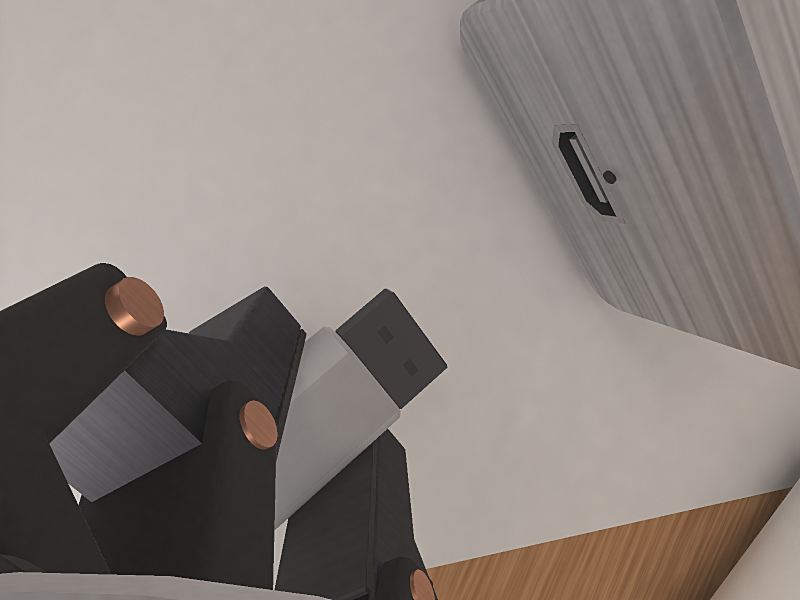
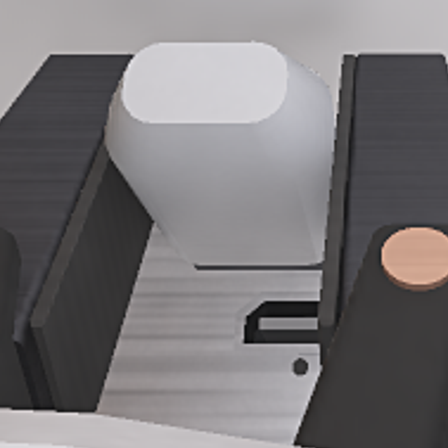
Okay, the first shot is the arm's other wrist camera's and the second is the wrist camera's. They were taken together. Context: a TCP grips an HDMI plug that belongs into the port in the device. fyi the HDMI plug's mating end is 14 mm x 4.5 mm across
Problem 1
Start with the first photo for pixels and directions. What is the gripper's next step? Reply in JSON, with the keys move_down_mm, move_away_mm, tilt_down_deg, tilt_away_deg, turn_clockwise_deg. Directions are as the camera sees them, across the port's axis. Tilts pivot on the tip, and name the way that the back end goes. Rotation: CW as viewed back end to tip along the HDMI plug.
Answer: {"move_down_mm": -0.2, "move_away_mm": 0.2, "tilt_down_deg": 0, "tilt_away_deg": 0, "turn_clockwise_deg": 0}
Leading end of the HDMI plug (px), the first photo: [415, 325]
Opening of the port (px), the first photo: [584, 174]
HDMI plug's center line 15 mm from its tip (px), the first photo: [331, 399]
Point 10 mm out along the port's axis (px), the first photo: [536, 217]
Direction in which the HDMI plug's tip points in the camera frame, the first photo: [0.75, -0.64, 0.17]
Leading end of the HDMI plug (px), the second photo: [270, 247]
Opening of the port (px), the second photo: [302, 322]
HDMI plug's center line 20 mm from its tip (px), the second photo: [242, 175]
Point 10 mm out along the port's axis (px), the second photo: [295, 303]
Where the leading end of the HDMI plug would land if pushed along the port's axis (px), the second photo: [301, 324]
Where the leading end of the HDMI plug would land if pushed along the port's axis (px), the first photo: [586, 175]
